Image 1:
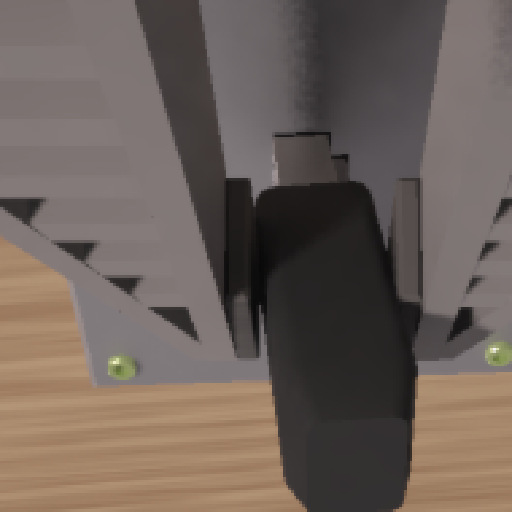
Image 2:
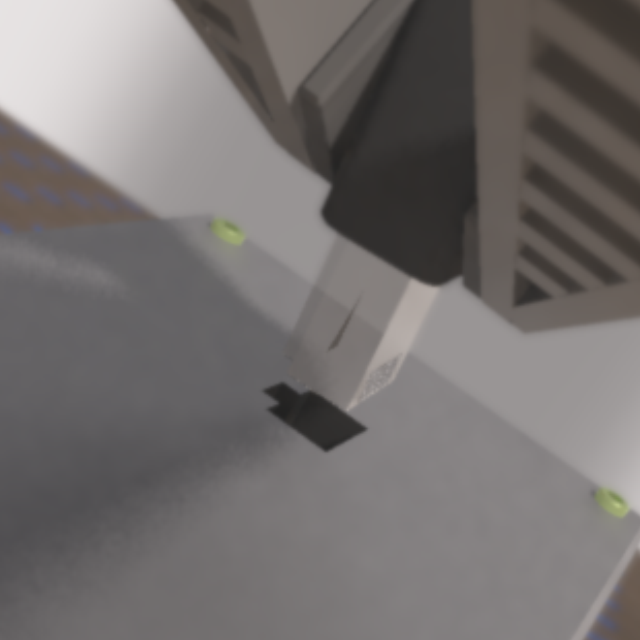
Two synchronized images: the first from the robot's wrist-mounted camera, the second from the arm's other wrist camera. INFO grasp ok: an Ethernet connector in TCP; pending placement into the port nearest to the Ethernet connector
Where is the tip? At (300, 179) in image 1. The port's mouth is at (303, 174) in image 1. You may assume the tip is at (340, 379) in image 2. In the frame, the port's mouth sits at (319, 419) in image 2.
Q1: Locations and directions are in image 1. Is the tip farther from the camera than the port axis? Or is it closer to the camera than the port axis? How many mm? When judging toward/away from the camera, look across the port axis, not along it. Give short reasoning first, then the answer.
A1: Image 1: tip at (300, 179), port at (303, 174)
Image 2: tip at (340, 379), port at (319, 419)
Let g be the gap along the axis, d the offset away from image 1's camera, and s the offset to the right in image 1
s ≈ -0.5 mm
In image 1 it looks 0.6 mm out along the axis: 0.59 g + 0.81 d = 0.6
In image 2 it looks 4.3 mm out along the axis: 0.94 g + 0.34 d + 0.06 s = 4.3
Solving: g = 5.9 mm, d = -3.5 mm
Answer: 3.5 mm closer
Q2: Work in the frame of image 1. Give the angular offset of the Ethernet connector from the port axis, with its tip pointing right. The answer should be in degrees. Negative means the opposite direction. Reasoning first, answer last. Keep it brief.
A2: Tip at (300, 179)
50 mm back along its center line: (355, 461)
If it were straight, that would be at (318, 500)
The difference has a component of 38.0 px right
At about 10.5 px/mm, that's 38.0 / 10.5 = 3.6 mm
Its rear end leans asin(3.6 / 50) = 4° that way, so its tip points left
Answer: -4
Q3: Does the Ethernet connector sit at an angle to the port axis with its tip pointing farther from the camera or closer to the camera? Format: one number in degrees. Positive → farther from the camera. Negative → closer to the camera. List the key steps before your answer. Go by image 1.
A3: If it were straight, the Ethernet connector would be seen about 36° from end-on
It's seen about 31° from end-on
Its rear end leans 36 - 31 = 5° closer to the camera, so its tip points farther from the camera
Answer: 5
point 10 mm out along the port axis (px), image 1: (306, 224)
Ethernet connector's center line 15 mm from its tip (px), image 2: (407, 241)
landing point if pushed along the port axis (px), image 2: (310, 429)
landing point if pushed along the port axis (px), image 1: (298, 149)
